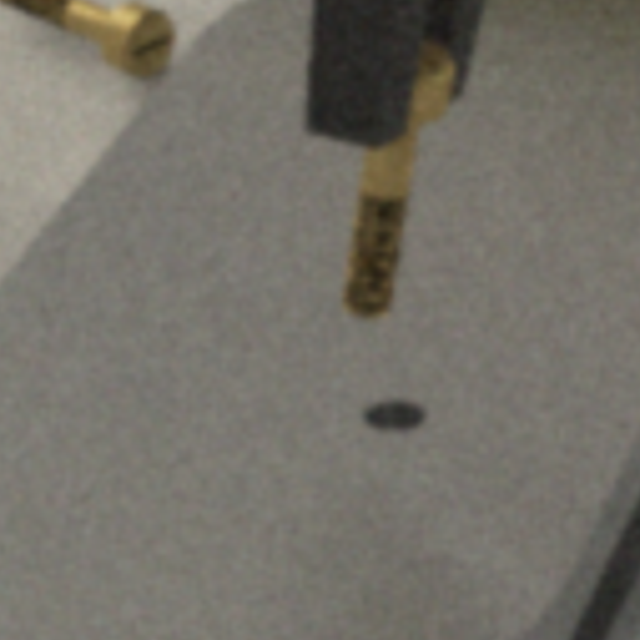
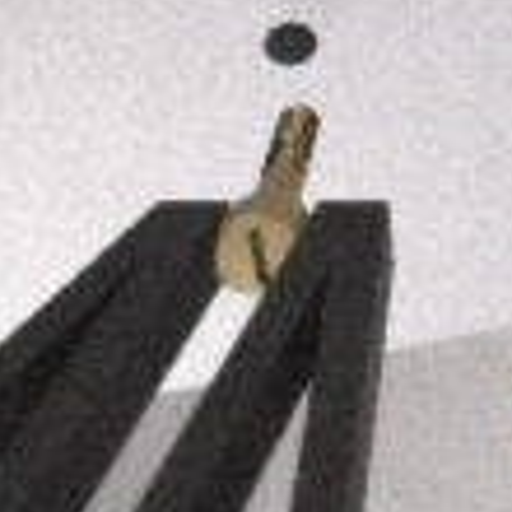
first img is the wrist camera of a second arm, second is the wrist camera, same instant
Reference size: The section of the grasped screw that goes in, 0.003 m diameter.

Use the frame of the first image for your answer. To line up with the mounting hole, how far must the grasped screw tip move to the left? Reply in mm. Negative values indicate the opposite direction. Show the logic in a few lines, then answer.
Tip at x=365, y=307, mounting hole at x=394, y=416
Gap along the axis ≈ 7.8 mm
Pushed straight in, it lands at x=366, y=424
Its miss has a component of 27.6 px to the left
Scale that way ≈ 16.94 px/mm
Offset = 27.6 / 16.94 = 1.6 mm
Final answer: -1.6

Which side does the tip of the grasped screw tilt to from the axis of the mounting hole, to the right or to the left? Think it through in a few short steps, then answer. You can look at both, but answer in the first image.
Tip at x=365, y=307
10 mm back along its center line: x=389, y=159
If it were straight, that would be at x=364, y=153
The difference has a component of 24.9 px to the right
At about 17.48 px/mm, that's 24.9 / 17.48 = 1.4 mm
Its back end leans asin(1.4 / 10) = 8° that way, so its tip points to the left
Final answer: left

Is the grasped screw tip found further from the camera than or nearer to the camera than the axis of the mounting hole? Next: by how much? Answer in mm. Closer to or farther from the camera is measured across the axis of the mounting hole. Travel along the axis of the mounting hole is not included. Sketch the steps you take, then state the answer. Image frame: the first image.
The first image: tip at x=365, y=307, mounting hole at x=394, y=416
The second image: tip at x=298, y=123, mounting hole at x=290, y=44
Let g be the gap along the axis, d the offset away from the first image's camera, and s the offset to the right in the first image
s ≈ -1.6 mm
In the first image it looks 6.4 mm out along the axis: 0.87 g + 0.49 d = 6.4
In the second image it looks 1.7 mm across the axis (right is positive): -0.79 d - 0.61 s = 1.7
Solving: g = 7.9 mm, d = -0.9 mm
Final answer: nearer, 0.9 mm

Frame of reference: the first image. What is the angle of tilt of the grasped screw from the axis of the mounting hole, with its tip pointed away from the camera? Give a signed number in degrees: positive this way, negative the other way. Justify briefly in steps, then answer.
If it were straight, the grasped screw would be seen about 62° from end-on
It's seen about 59° from end-on
Its back end leans 62 - 59 = 3° nearer to the camera, so its tip points further from the camera
Final answer: +3
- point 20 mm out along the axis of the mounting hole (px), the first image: x=392, y=112
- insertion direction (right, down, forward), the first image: [-0.02, 0.89, 0.45]
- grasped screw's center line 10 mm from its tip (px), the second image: x=276, y=199
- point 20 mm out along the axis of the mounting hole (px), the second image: x=248, y=230
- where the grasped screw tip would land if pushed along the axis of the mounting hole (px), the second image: x=313, y=56

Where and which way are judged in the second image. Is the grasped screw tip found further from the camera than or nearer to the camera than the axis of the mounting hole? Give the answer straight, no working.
further
